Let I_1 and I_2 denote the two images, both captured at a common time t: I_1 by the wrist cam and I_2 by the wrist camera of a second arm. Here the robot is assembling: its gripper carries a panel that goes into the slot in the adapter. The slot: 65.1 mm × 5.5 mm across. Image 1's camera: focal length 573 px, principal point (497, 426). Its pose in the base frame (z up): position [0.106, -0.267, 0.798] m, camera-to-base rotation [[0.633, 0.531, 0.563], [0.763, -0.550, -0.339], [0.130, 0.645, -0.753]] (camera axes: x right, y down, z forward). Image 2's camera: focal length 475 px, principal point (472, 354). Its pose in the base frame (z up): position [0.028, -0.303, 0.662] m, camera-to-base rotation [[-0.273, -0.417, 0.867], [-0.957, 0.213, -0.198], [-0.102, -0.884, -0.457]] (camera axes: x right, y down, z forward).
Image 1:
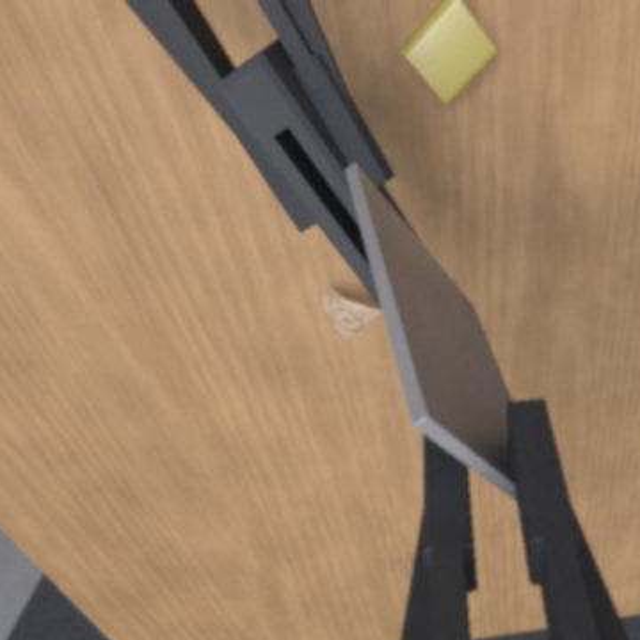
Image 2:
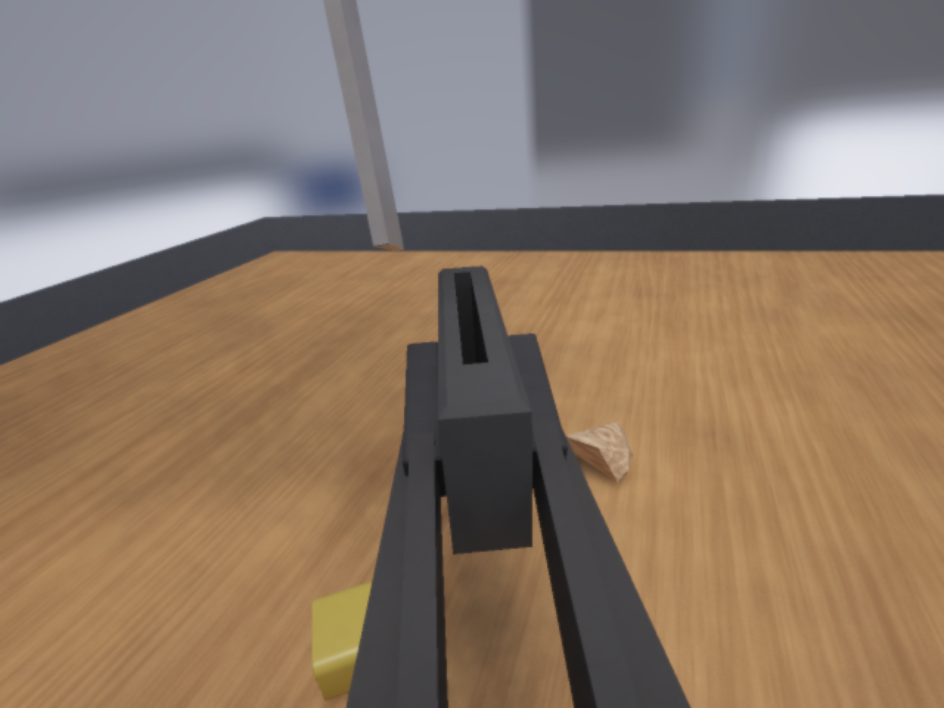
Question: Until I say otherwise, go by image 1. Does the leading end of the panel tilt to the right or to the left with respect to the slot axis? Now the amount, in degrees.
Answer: left, 14 degrees

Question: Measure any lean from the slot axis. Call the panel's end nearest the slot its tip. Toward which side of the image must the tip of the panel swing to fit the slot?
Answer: Right

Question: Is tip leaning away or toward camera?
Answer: toward

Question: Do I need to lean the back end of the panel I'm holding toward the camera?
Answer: Yes.

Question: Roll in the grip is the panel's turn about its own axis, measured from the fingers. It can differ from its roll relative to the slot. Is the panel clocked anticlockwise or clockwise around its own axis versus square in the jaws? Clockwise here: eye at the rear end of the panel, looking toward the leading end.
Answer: anticlockwise

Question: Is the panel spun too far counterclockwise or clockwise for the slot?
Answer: Counterclockwise

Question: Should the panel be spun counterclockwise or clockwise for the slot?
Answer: Clockwise

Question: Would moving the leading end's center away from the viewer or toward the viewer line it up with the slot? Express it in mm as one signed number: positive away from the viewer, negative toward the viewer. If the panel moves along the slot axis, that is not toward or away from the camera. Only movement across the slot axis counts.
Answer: 5.4

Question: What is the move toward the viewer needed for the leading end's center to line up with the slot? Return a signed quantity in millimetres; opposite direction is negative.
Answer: -5.4

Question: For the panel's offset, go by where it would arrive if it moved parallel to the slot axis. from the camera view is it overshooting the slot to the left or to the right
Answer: to the right

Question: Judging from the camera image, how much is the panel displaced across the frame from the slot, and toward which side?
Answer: 20.8 mm toward the right

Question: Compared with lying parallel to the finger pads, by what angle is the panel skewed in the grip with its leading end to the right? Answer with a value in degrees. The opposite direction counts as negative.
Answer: -11
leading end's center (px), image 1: (418, 246)
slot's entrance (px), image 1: (351, 228)
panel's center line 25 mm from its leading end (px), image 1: (437, 299)
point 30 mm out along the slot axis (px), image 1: (340, 272)
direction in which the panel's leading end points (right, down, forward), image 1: [-0.29, -0.77, 0.58]
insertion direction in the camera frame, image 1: [-0.10, -0.66, 0.74]
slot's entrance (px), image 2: (467, 307)
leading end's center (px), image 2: (392, 248)
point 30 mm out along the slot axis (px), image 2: (459, 192)
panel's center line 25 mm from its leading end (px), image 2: (373, 152)
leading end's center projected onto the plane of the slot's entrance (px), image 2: (399, 301)
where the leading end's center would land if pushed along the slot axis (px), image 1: (418, 225)

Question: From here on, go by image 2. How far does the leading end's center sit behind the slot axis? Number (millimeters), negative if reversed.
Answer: 10.6
